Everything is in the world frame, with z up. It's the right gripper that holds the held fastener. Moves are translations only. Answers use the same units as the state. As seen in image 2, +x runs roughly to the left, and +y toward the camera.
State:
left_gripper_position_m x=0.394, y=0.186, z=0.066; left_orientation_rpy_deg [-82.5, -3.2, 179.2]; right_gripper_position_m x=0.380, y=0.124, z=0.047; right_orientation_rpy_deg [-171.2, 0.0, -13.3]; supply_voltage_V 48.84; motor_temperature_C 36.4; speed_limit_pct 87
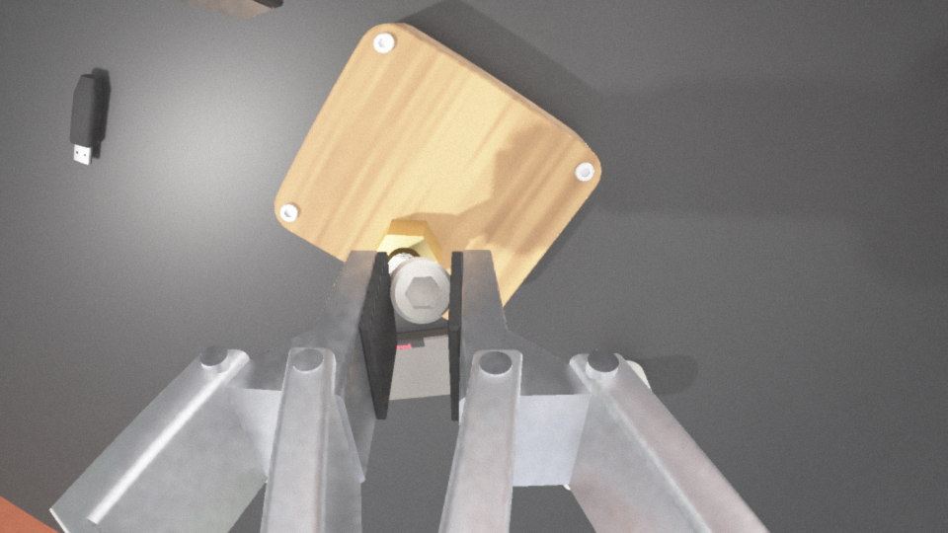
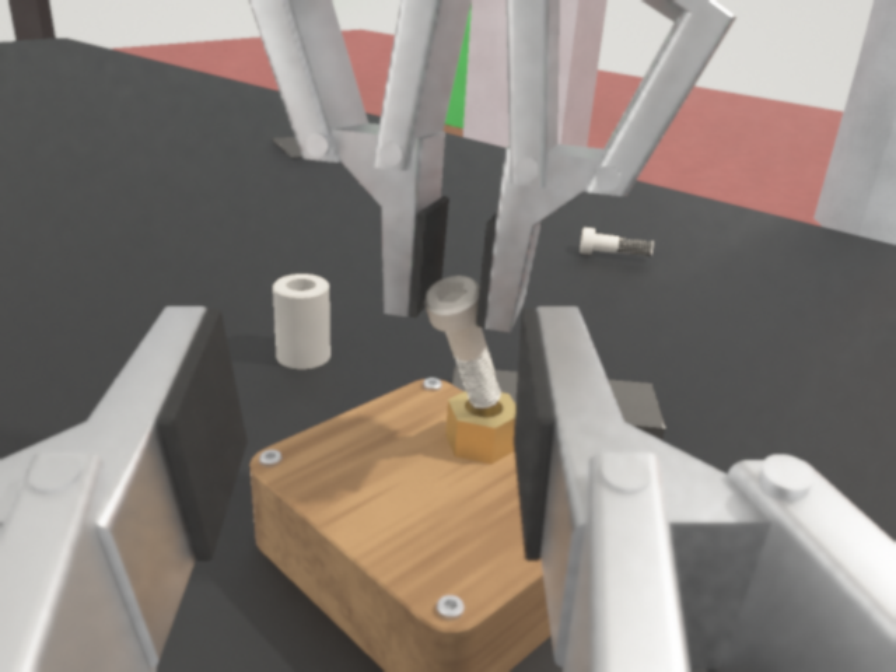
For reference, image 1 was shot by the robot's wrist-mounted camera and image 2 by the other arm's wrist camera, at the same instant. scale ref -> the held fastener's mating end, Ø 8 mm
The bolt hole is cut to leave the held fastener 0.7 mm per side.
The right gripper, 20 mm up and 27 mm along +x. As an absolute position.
x=0.407, y=0.124, z=0.067
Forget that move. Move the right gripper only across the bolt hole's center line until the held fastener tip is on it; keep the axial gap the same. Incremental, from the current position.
x=0.000, y=0.000, z=0.000
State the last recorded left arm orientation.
[-82.5, -3.2, 179.2]
